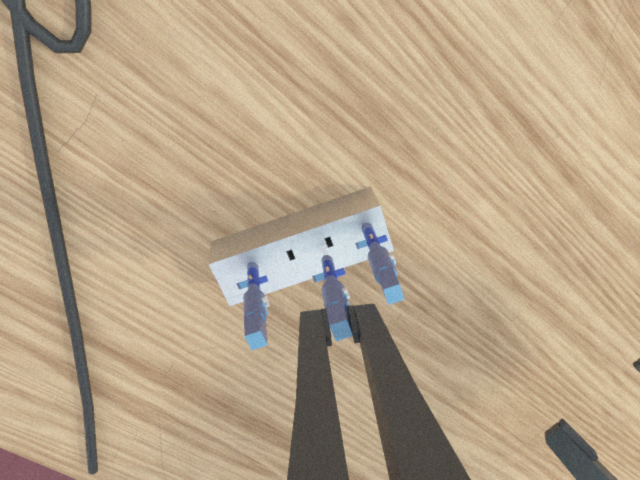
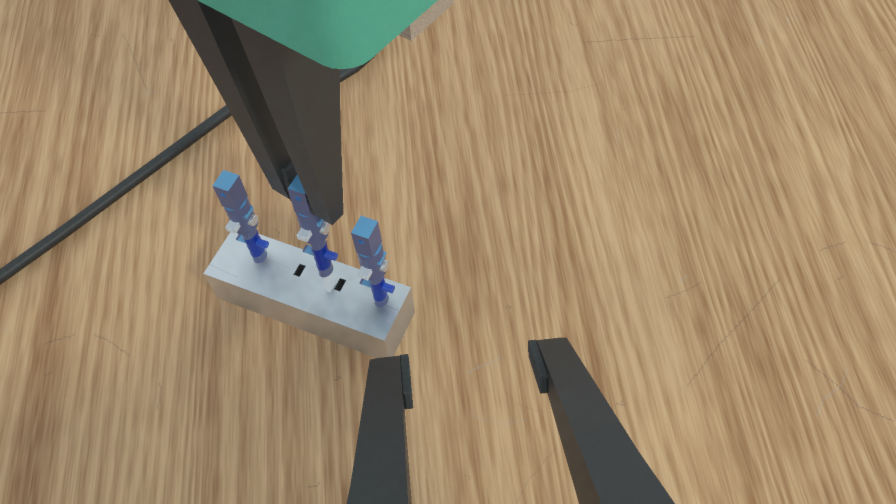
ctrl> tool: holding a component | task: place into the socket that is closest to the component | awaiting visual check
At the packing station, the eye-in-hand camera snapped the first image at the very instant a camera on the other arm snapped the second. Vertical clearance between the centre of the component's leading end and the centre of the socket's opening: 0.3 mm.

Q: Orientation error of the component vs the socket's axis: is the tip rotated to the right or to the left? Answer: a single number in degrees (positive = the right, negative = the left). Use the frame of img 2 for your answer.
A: -2

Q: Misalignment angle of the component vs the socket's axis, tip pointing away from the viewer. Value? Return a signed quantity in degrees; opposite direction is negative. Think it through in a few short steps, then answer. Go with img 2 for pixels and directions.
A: If it were straight, the component would be seen about 31° from end-on
It's seen about 35° from end-on
Its tail end leans 35 - 31 = 4° away from the viewer, so its tip points toward the viewer
Answer: -4

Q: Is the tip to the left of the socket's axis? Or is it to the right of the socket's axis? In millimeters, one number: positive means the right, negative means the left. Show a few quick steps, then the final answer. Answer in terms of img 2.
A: Tip at (330, 287), socket at (340, 284)
Gap along the axis ≈ 0.3 mm
Pushed straight in, it lands at (330, 287)
Its miss has a component of 9.6 px to the left
Scale that way ≈ 2.93 px/mm
Offset = 9.6 / 2.93 = 3.3 mm
Answer: -3.3
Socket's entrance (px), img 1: (329, 242)
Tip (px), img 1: (324, 248)
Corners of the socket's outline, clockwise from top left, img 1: (324, 238), (330, 236), (333, 245), (328, 247)
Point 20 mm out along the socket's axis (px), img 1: (336, 269)
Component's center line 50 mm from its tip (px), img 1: (339, 321)
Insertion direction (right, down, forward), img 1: [-0.13, -0.49, 0.86]
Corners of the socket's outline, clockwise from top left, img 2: (340, 278), (345, 280), (339, 291), (334, 289)
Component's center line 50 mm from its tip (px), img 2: (304, 194)
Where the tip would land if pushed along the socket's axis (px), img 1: (324, 248)

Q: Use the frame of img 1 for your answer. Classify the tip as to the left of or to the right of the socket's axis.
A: Left
